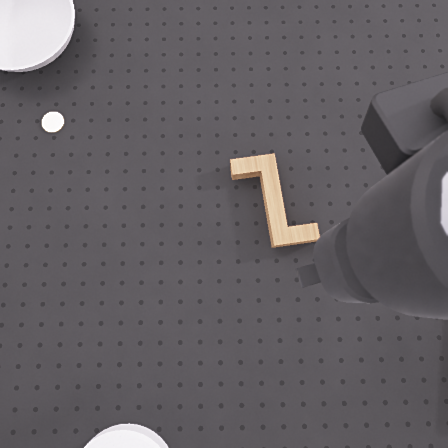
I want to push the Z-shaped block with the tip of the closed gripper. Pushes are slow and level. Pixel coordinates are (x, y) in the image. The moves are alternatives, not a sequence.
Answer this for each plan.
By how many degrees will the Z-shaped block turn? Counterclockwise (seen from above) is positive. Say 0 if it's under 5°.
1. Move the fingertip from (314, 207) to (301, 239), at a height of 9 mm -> -22
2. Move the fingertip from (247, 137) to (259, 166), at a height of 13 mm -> 0
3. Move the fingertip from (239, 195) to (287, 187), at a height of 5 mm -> -28
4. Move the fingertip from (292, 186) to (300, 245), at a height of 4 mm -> -11
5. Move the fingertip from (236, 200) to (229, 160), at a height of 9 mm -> -17
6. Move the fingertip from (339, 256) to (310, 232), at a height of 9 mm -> 0
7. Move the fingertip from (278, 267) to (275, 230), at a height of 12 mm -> 0
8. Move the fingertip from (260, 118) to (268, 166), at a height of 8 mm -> 0
